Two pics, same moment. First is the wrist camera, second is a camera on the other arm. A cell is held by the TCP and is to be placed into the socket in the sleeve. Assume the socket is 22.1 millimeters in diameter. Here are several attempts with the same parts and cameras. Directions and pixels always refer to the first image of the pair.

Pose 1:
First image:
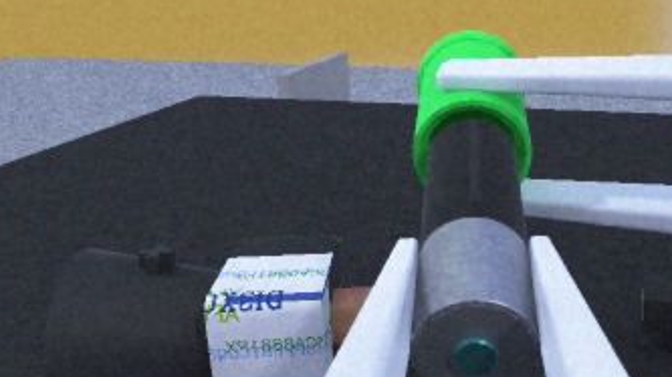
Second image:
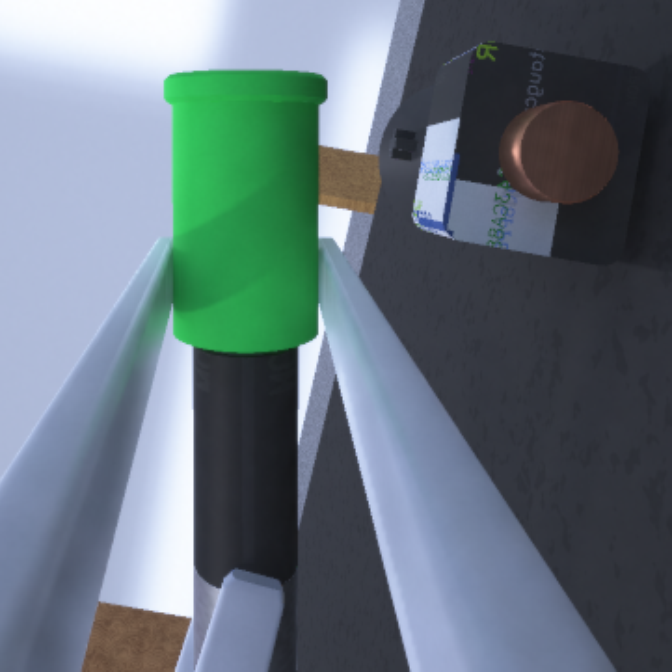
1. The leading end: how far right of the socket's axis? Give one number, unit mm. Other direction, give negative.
0.0
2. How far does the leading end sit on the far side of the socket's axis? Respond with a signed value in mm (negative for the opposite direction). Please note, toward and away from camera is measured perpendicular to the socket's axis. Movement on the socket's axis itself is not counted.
0.0
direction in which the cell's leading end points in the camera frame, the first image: [-0.04, -0.46, 0.89]

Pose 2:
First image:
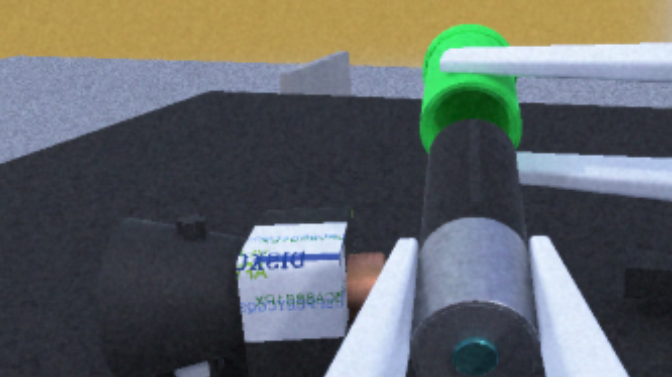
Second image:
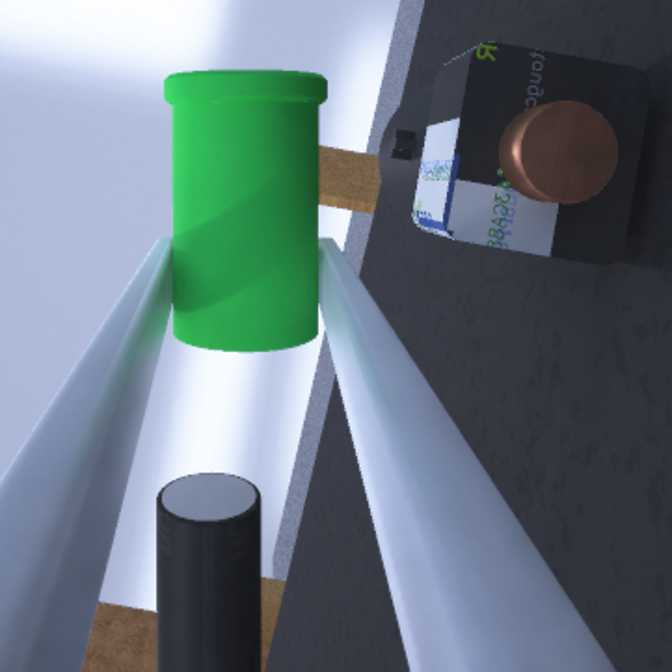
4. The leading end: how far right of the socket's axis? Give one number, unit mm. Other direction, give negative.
0.3
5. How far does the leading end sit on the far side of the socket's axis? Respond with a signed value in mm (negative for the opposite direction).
-7.4
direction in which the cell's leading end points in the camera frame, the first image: [-0.04, -0.46, 0.89]

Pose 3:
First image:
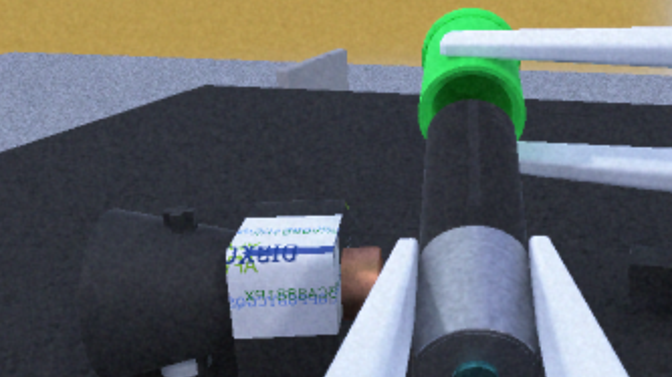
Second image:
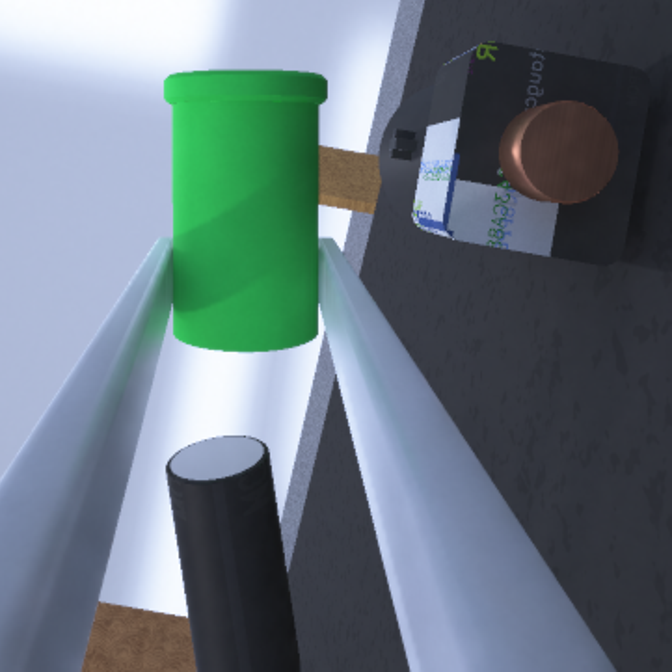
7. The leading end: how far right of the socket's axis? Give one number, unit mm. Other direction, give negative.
-0.2
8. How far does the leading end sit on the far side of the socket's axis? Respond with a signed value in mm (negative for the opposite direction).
-5.7
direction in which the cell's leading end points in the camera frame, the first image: [-0.04, -0.58, 0.81]

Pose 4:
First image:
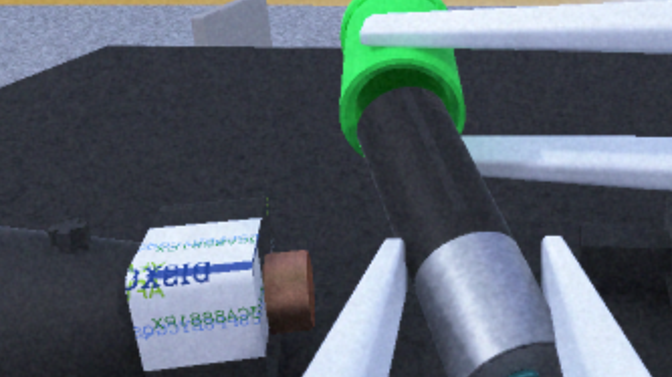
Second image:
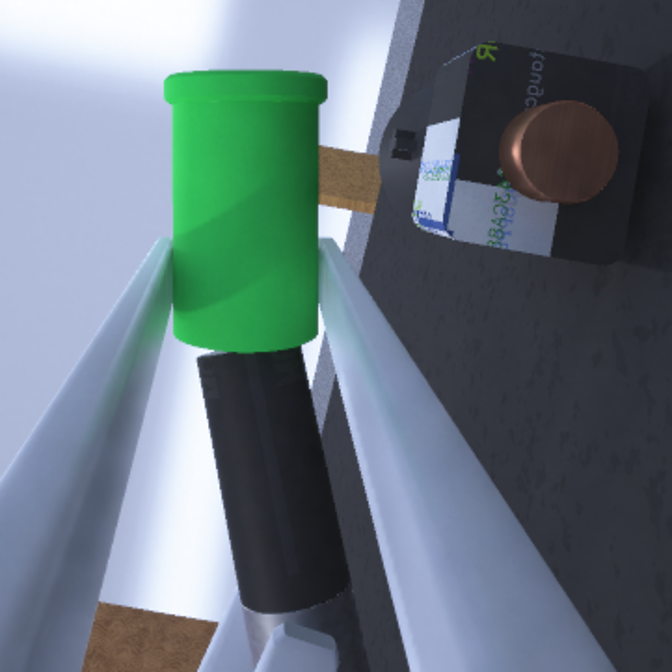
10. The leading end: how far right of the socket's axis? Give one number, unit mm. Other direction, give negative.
-0.4
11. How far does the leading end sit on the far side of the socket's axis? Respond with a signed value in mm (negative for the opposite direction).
0.3
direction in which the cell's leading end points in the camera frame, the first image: [-0.36, -0.65, 0.67]

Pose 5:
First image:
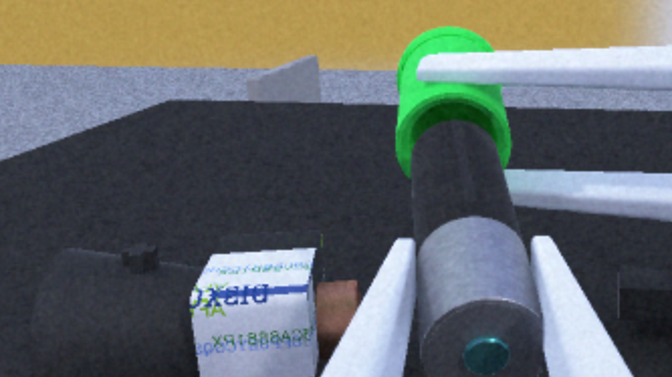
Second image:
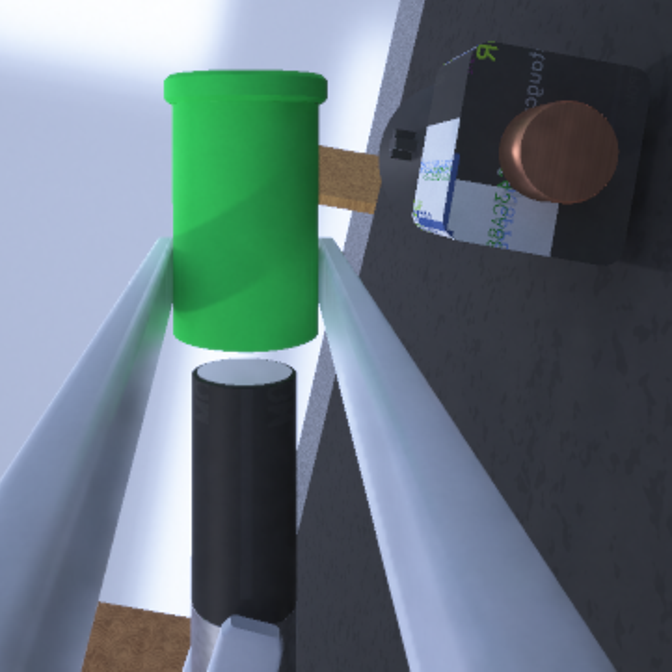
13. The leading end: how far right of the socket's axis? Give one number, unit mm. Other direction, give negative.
0.0
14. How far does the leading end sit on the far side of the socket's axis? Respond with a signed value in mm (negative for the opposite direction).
-0.3
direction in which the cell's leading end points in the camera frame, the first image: [-0.12, -0.45, 0.88]

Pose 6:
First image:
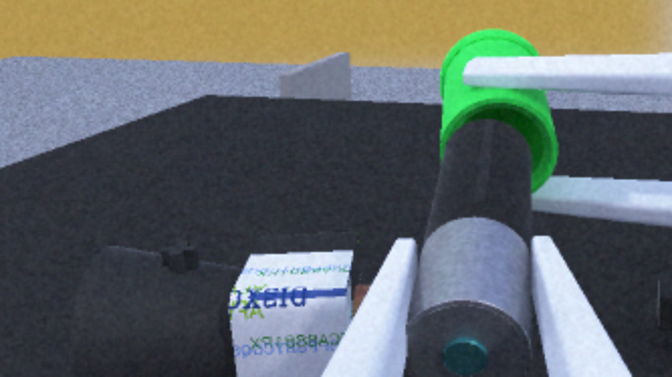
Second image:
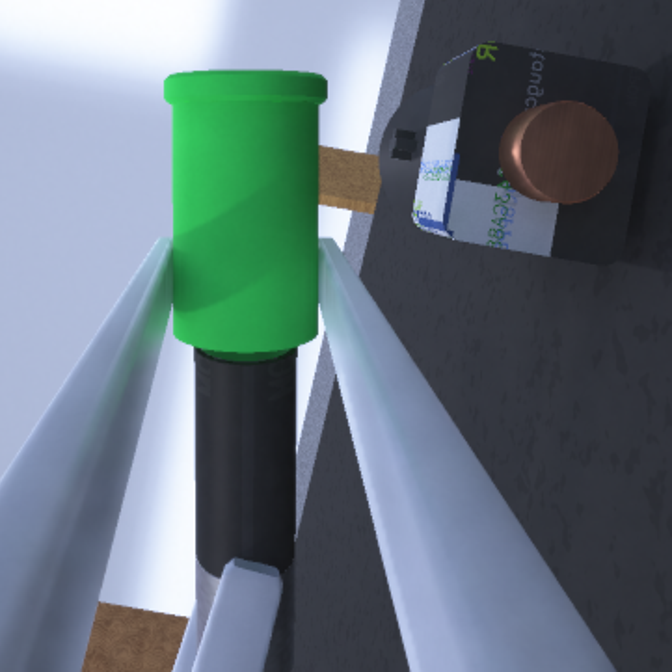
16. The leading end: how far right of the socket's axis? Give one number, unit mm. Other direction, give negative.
-2.8
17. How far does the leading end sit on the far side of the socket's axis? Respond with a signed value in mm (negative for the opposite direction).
-0.2
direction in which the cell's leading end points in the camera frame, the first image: [0.04, -0.46, 0.89]
